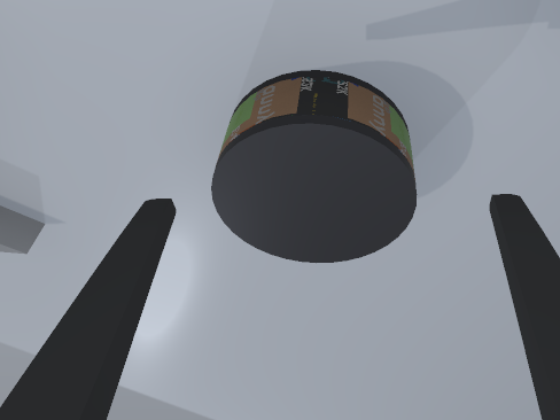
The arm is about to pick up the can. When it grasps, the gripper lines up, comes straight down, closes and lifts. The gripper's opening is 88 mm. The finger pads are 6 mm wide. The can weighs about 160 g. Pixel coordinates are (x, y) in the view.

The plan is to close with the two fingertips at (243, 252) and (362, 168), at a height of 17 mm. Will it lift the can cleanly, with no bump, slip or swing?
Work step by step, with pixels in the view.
Way in: a finger hits the can at (358, 194).
Answer: No
